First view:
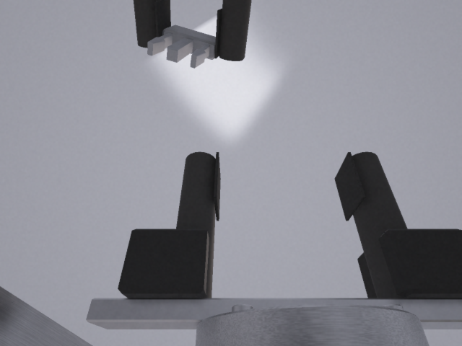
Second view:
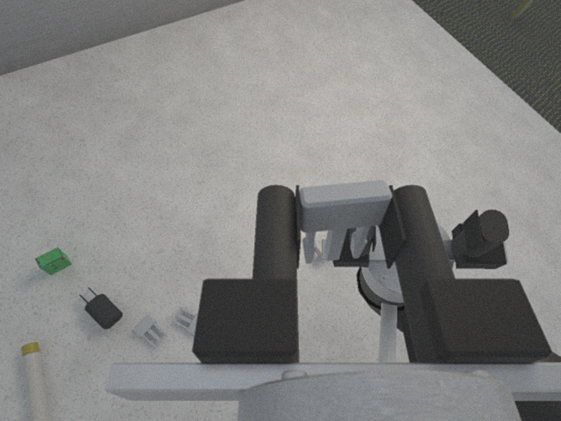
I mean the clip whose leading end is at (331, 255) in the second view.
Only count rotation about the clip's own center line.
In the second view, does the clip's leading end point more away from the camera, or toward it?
away

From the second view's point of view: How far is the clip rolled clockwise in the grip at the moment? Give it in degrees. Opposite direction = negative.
-7
